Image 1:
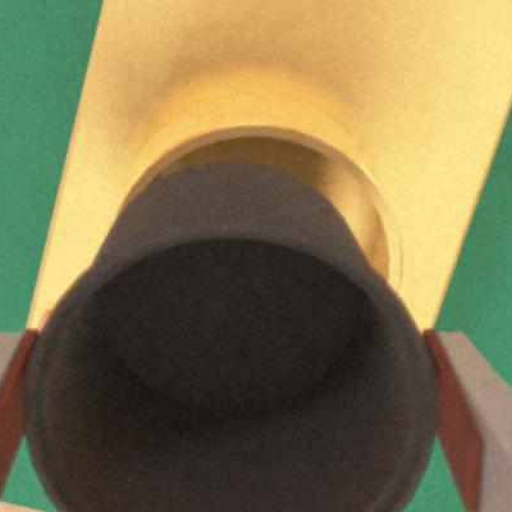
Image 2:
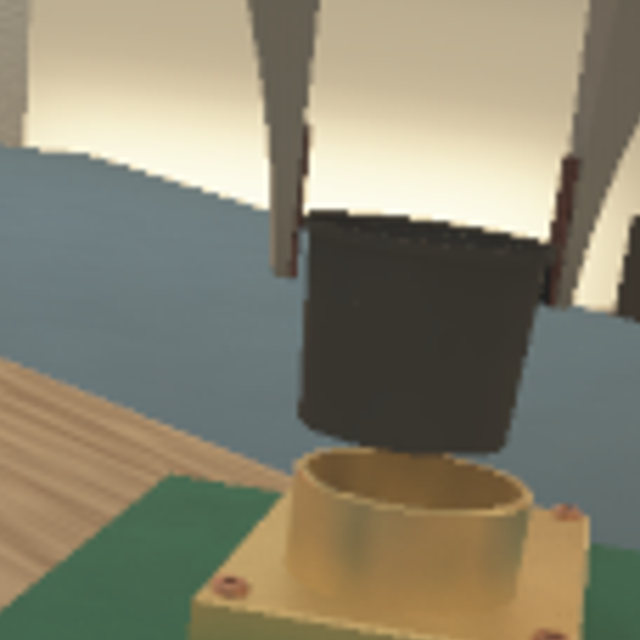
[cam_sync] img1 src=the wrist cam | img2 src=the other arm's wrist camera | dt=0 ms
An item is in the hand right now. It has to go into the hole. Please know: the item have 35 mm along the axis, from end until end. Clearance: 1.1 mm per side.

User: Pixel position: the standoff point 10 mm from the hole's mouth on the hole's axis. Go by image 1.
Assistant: (255, 293)

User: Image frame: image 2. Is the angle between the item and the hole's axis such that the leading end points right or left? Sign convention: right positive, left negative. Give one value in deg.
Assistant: -0.3

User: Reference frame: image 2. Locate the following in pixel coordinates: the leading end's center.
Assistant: (402, 429)

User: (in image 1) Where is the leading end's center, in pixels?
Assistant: (230, 291)

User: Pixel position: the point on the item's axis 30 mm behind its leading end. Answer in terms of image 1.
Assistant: (230, 395)

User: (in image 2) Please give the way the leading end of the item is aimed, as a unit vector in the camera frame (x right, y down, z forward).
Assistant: [-0.12, 0.91, 0.39]

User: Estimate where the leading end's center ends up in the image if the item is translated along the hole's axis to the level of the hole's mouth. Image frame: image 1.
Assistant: (230, 268)

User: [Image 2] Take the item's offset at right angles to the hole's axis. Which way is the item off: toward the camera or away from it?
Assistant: Toward the camera, 0.7 mm.

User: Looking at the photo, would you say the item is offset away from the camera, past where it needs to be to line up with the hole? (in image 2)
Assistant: No

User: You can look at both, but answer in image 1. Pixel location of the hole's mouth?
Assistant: (253, 267)

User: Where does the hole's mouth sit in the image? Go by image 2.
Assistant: (414, 478)

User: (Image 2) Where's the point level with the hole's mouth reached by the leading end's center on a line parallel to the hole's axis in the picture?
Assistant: (395, 476)

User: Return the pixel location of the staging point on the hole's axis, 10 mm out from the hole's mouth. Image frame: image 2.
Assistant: (421, 424)

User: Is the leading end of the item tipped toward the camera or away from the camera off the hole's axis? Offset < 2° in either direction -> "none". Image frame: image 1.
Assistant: none
